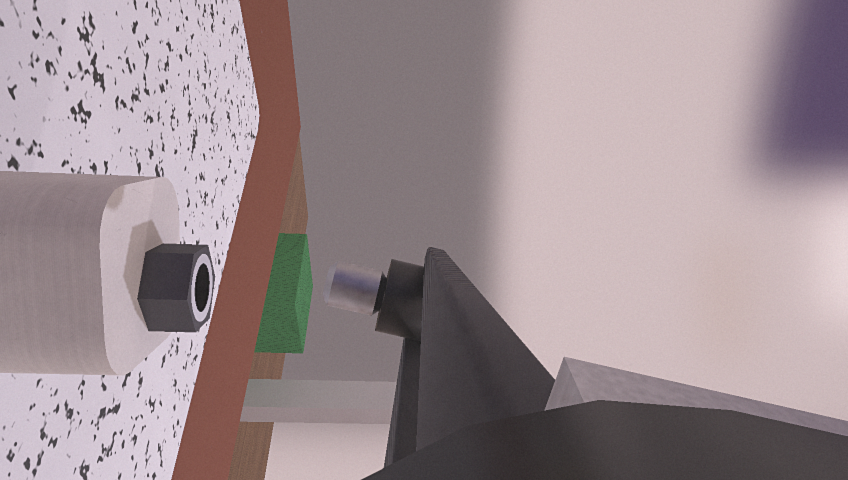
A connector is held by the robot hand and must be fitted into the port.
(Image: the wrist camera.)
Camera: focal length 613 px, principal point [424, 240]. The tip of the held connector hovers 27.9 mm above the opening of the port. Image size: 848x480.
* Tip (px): [326, 281]
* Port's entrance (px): [202, 287]
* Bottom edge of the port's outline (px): [200, 312]
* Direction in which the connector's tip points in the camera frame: [-0.97, -0.23, -0.07]
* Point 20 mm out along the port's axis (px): [289, 290]
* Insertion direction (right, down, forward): [-1.00, -0.03, -0.05]
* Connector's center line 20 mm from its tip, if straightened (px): [409, 284]
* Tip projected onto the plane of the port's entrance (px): [208, 278]

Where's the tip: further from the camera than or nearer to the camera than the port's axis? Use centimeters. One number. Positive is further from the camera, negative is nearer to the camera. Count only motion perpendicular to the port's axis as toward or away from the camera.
0.4

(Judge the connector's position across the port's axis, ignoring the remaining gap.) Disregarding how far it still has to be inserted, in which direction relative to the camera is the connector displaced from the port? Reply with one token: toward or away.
away

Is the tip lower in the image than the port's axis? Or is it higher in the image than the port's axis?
Higher

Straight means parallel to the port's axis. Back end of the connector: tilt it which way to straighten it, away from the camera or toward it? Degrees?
Toward the camera, 2°

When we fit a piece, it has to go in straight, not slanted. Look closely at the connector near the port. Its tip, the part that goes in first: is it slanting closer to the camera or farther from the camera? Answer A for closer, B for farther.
A

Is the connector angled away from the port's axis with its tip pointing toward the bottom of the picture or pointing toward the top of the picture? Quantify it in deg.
Up, 11°

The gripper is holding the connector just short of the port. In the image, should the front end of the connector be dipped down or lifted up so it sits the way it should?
down
